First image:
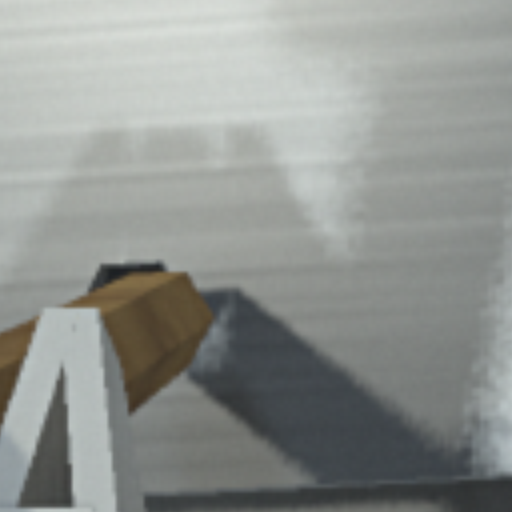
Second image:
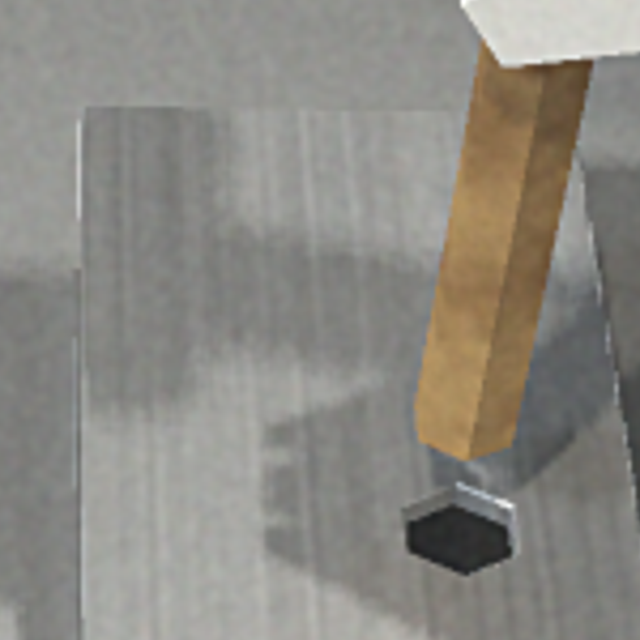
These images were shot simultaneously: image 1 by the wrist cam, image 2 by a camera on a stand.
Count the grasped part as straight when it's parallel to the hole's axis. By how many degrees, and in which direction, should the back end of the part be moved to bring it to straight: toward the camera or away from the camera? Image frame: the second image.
5°, toward the camera
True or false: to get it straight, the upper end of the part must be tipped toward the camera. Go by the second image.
True
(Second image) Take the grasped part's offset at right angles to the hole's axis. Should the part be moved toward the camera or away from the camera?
toward the camera
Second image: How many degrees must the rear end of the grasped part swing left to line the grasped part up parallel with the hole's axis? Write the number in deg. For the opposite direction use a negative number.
2
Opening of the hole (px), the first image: (133, 317)
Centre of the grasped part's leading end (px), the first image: (161, 319)
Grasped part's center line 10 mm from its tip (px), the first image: (128, 340)
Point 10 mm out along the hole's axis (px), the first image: (89, 331)
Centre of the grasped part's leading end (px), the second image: (462, 429)
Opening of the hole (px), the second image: (461, 528)
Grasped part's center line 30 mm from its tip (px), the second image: (526, 104)
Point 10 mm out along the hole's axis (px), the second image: (476, 437)
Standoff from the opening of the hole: 6 mm
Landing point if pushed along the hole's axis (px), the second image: (452, 488)
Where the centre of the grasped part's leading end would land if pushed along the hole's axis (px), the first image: (186, 311)
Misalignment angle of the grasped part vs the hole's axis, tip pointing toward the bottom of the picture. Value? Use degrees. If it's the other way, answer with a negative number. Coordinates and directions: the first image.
-3
